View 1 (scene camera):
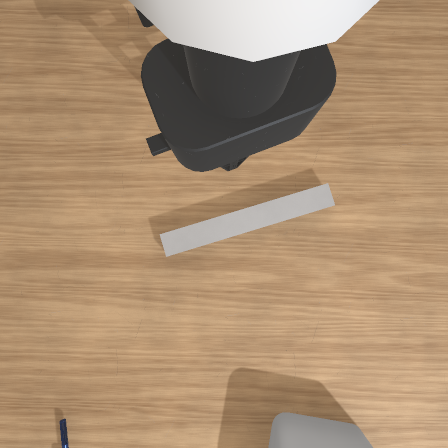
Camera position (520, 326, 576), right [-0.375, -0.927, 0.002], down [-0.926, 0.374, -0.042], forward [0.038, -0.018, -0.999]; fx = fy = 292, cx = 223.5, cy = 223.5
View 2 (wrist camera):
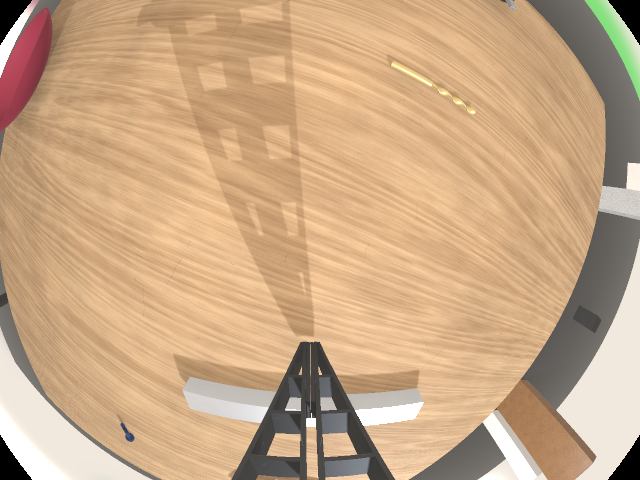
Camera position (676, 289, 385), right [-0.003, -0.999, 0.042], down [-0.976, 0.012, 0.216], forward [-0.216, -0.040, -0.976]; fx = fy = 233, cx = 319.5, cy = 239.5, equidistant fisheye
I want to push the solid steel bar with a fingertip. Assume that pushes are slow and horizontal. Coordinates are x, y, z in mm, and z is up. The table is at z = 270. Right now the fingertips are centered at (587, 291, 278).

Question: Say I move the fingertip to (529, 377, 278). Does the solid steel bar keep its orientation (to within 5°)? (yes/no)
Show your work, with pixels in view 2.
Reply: The push goes from (310, 351) to (200, 399).
In view 2, it goes mostly left.
The center of mass is at (303, 410).
The push's line passes above the center of mass.
Pushing left, above the center of mass, turns it counterclockwise.
Answer: no

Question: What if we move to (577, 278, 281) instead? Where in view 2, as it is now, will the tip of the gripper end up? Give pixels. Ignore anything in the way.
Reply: (332, 366)

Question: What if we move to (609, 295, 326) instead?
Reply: (297, 386)

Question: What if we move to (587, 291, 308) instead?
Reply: (310, 388)
